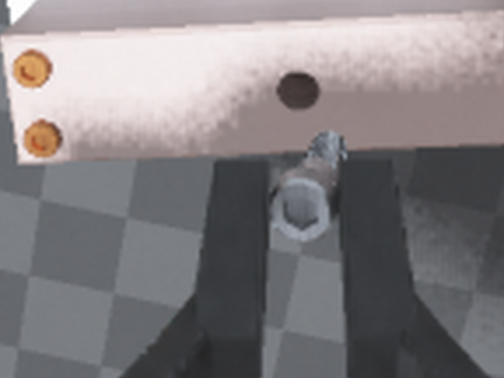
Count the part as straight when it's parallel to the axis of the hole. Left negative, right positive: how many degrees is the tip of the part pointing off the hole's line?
8.4°

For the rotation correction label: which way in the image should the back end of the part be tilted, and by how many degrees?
Right, 8.4°

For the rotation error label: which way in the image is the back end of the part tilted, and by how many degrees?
Left, 8.4°

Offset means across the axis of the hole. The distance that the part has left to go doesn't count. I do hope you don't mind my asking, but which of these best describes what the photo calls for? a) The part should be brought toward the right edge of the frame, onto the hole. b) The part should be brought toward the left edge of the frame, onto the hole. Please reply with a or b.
b

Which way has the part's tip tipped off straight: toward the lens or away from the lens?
Away from the lens, by 5.3°.

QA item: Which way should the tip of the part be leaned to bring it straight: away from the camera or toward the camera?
The tip should be leaned 5.3° toward the camera.

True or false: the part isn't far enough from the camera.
False

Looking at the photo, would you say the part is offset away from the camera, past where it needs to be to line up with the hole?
Yes
